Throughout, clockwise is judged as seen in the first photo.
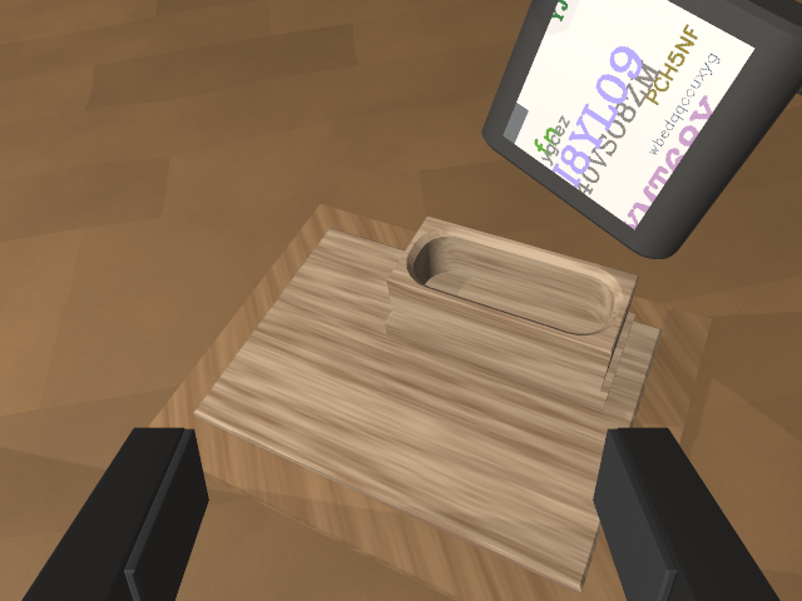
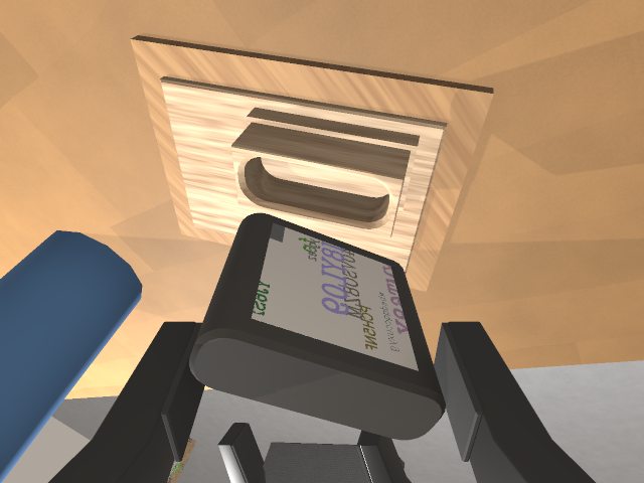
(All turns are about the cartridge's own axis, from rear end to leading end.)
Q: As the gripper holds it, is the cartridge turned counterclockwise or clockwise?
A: Clockwise
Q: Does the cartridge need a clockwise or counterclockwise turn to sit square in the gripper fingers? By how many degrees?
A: Counterclockwise, 22.9 degrees
